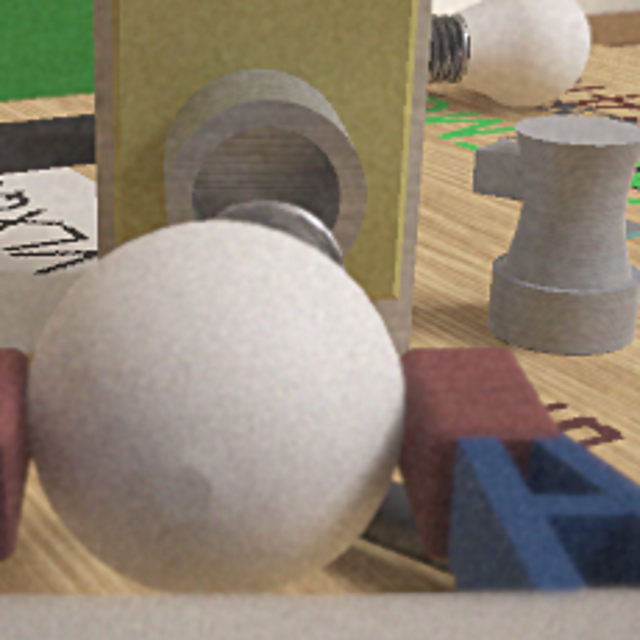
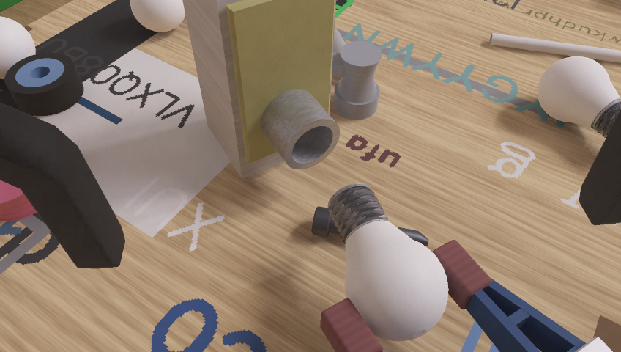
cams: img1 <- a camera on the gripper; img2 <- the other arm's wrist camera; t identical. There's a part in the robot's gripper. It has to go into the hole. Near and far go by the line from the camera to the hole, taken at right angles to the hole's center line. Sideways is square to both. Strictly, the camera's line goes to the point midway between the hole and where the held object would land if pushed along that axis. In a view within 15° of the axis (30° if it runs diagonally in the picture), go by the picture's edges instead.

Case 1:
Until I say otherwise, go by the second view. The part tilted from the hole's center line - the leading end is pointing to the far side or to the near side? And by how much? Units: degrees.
far side, 5 degrees
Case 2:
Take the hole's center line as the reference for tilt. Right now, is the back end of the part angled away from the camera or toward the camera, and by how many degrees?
Toward the camera, 5 degrees
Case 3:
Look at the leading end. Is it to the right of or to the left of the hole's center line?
left
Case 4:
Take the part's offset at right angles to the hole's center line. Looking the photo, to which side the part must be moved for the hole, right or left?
Right
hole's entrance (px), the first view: x=266, y=200
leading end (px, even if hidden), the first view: x=267, y=275
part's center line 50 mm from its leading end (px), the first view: x=186, y=484
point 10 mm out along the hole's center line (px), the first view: x=272, y=223
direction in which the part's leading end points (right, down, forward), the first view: [0.17, -0.38, 0.91]
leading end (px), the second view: x=349, y=198
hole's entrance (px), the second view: x=312, y=145
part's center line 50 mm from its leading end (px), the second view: x=417, y=329
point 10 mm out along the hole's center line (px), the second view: x=326, y=162
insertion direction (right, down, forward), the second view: [-0.51, -0.66, 0.55]
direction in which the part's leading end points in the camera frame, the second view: [-0.34, -0.72, 0.61]
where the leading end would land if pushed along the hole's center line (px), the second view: x=308, y=147
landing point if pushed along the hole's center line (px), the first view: x=250, y=202
